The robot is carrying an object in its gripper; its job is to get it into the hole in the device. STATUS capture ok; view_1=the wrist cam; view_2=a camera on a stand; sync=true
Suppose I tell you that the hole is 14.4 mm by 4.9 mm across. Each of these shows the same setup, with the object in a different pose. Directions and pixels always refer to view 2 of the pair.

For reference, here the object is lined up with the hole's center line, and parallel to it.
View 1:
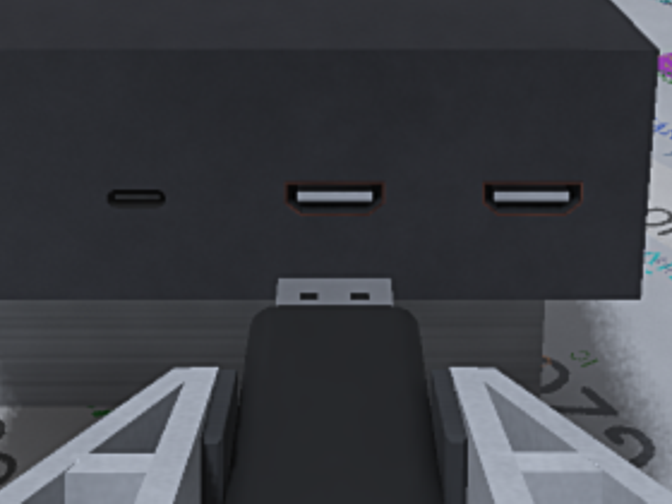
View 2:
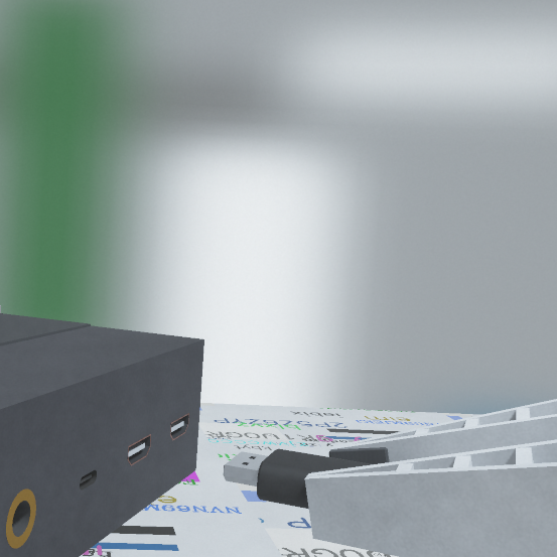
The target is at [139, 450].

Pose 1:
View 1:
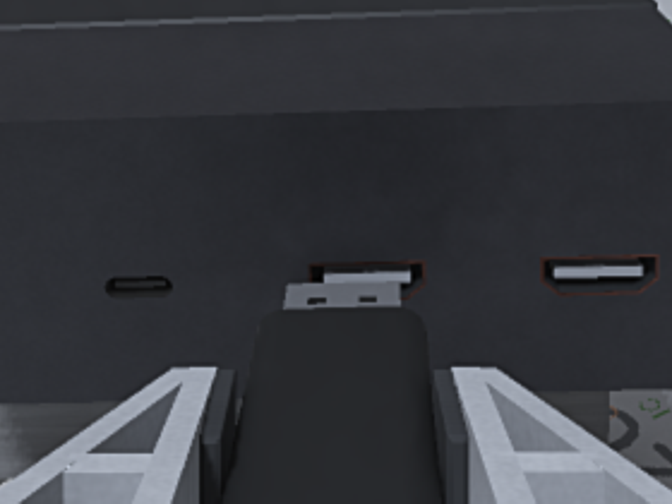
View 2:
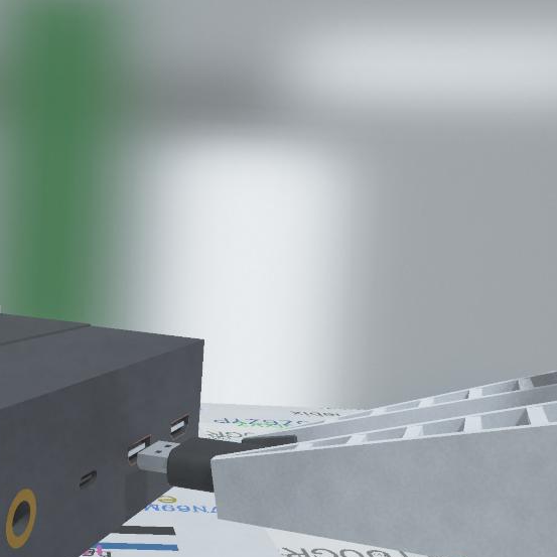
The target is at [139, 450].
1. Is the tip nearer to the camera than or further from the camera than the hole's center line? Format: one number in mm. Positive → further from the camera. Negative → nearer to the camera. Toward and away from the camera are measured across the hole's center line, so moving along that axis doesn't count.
-3
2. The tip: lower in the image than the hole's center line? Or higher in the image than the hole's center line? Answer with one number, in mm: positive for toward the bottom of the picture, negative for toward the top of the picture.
+1
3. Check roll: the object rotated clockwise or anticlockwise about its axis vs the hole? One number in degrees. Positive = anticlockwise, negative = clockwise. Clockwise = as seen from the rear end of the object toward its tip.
+0.6
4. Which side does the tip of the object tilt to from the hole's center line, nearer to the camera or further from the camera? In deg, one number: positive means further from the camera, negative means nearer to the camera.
+1.3
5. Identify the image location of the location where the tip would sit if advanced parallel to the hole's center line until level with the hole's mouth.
[134, 453]

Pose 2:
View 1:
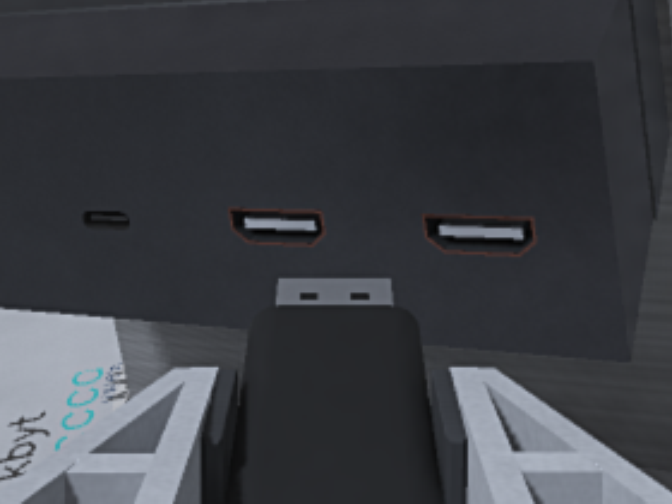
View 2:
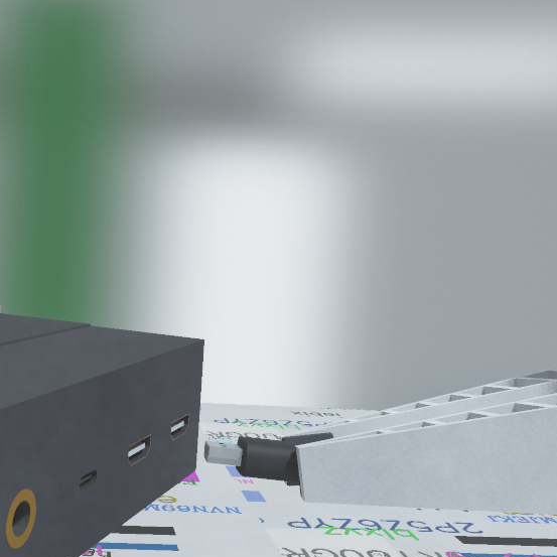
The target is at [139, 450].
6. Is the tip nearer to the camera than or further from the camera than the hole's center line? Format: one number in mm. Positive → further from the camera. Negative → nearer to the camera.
+14
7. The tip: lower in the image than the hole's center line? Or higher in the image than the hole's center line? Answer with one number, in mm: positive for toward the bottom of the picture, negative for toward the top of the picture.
-3
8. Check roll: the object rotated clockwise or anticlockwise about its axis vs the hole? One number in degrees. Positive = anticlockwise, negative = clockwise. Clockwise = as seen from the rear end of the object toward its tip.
-9.7
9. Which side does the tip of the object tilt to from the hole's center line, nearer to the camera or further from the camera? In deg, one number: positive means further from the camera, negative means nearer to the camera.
-21.4
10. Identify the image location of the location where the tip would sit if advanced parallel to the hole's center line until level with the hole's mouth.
[159, 443]

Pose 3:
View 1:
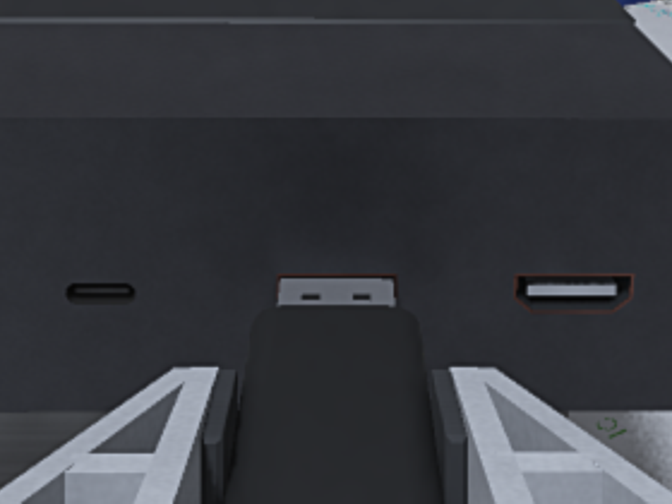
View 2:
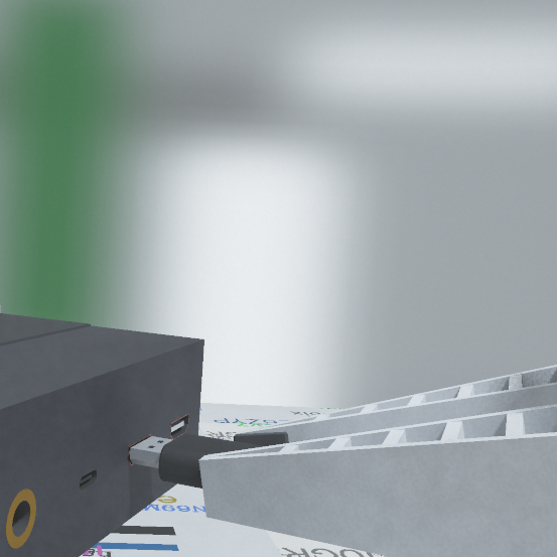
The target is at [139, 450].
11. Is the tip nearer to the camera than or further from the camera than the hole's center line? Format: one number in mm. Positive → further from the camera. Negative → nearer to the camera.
0
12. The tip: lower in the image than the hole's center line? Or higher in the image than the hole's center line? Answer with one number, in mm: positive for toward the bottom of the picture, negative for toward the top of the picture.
0
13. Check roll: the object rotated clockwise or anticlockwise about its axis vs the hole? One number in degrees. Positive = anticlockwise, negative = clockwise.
0.0
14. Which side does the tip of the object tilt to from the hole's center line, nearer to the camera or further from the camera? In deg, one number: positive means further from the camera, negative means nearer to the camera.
+0.5
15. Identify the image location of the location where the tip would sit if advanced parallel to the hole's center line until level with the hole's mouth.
[139, 450]
